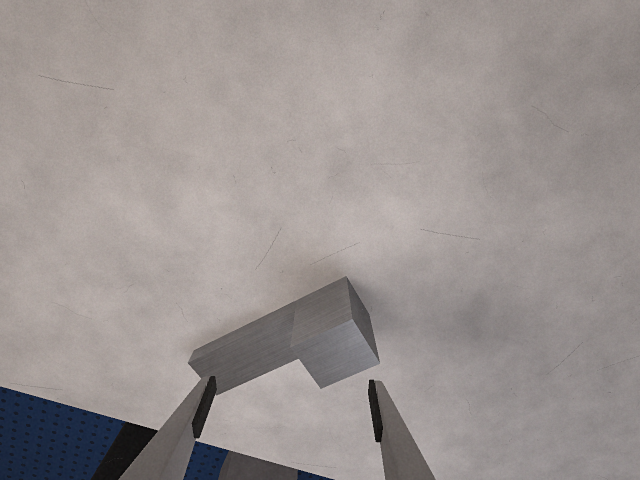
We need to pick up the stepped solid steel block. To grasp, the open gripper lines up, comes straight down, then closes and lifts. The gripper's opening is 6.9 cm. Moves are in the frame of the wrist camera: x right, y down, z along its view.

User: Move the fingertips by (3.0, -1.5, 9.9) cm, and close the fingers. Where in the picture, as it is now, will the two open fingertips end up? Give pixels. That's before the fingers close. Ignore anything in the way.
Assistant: (297, 307) and (390, 309)

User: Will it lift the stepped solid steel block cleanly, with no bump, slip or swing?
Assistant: No.

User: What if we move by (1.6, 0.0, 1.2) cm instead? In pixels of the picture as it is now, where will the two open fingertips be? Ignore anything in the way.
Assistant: (257, 372) and (398, 375)

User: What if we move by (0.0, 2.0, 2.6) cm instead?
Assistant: (231, 399) and (361, 401)

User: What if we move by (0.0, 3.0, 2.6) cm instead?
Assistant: (230, 420) and (361, 422)

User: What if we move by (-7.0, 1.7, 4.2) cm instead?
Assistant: (115, 381) and (236, 384)

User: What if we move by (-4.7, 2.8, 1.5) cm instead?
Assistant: (130, 426) and (269, 429)

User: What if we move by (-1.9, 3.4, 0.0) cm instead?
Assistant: (173, 457) and (325, 460)

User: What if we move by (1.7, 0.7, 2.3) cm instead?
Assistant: (261, 378) and (394, 381)
